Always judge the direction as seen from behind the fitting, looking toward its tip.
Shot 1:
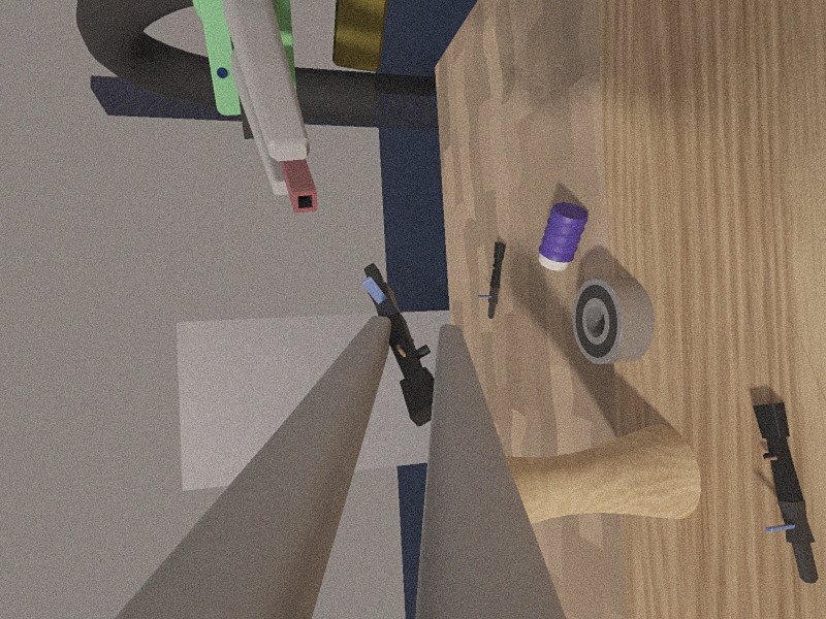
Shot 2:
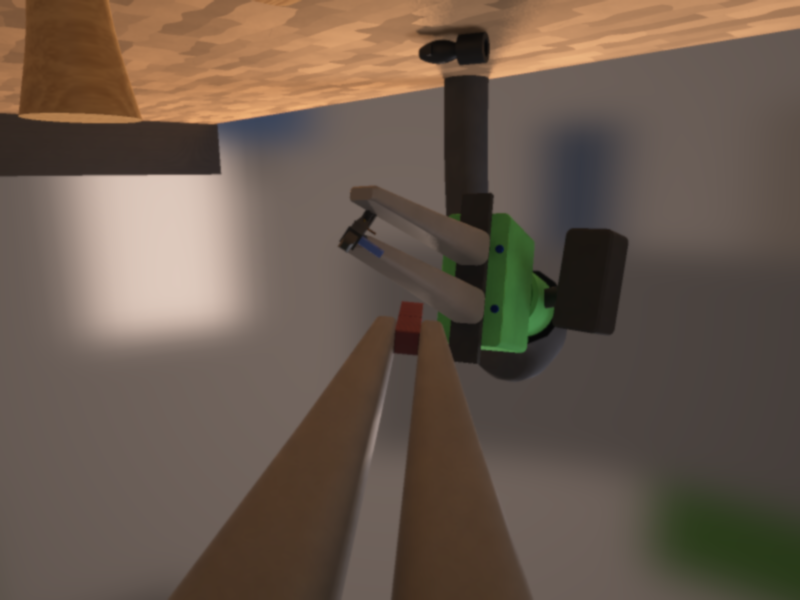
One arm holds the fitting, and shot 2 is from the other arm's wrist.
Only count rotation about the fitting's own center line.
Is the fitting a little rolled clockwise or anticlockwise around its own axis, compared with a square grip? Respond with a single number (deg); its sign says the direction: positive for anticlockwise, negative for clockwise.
+30
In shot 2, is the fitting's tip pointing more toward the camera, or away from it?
toward
